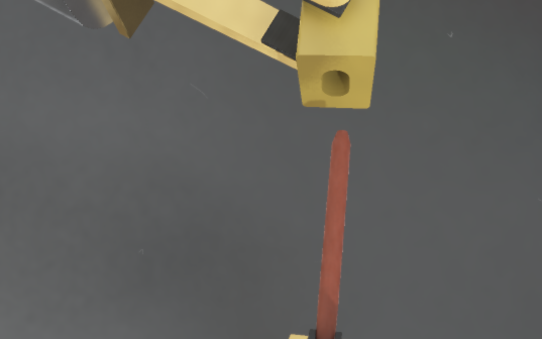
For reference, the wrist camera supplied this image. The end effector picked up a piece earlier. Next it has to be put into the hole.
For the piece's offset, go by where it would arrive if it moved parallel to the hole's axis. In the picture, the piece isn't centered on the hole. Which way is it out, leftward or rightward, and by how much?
Rightward, 3.2 mm

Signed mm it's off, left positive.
-3.2 mm

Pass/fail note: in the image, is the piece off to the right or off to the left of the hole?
Off to the right

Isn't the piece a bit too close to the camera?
No

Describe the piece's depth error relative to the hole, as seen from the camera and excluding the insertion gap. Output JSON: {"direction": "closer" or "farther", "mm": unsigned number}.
{"direction": "farther", "mm": 2.9}

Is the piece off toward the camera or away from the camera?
away from the camera
